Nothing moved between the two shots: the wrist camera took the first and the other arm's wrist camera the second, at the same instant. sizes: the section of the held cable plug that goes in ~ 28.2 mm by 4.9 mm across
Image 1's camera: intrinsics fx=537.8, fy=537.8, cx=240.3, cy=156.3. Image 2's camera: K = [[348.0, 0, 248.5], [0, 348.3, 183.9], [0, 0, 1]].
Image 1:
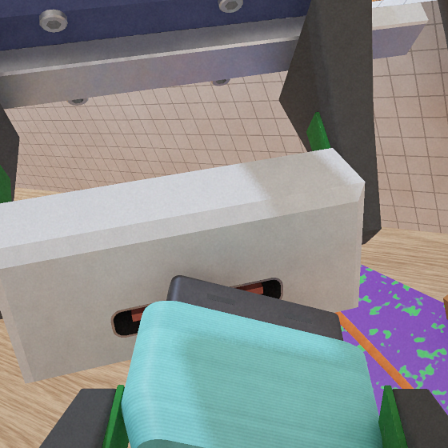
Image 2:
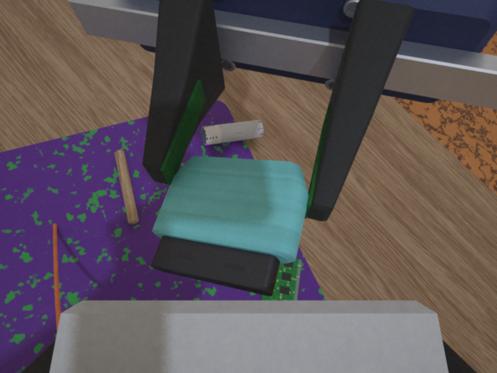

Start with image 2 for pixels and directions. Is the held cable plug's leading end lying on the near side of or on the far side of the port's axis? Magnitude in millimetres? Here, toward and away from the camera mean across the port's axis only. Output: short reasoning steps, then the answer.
Image 2: leading end at [207, 280], port at [247, 305]
Image 1: leading end at [254, 304], port at [200, 307]
Let g be the gap along the axis, d the offset away from image 2's camera, and s the offset to the right in image 2
s ≈ -8.5 mm
In image 2 it looks 4.9 mm out along the axis: 1.0 g - 0.05 d = 4.9
In image 1 it looks 2.0 mm out along the axis: 0.67 g + 0.74 d - 0.04 s = 2.0
Solving: g = 4.8 mm, d = -2.1 mm
Answer: 2.1 mm to the near side
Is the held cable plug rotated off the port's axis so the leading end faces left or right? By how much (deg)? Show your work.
Leading end at [207, 280]
20 mm back along its center line: [234, 194]
If it were straight, that would be at [211, 191]
The difference has a component of 22.6 px right
At about 4.34 px/mm, that's 22.6 / 4.34 = 5.2 mm
Its rear end leans asin(5.2 / 20) = 15° that way, so its leading end points left
Answer: 15 deg left
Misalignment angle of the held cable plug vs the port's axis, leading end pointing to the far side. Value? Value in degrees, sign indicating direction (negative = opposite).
-1
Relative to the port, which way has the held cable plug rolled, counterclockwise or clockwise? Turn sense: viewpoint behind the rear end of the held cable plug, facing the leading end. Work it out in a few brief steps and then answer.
Across its leading end, its midline runs from [154, 268] to [270, 295]
Matched to the port, that would run from [144, 263] to [273, 299]
So it's rolled about 20° clockwise
Answer: clockwise
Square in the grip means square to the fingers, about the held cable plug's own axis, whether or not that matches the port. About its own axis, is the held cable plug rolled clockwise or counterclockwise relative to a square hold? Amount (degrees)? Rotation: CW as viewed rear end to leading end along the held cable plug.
18 deg clockwise
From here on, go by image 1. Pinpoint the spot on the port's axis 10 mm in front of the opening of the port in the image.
[211, 351]
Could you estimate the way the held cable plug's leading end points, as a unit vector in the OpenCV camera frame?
[0.01, -0.48, 0.88]
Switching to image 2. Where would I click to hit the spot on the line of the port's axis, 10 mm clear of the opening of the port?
[247, 257]
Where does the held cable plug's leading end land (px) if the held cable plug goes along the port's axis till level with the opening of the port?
[206, 304]
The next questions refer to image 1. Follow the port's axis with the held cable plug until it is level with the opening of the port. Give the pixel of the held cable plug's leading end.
[247, 285]
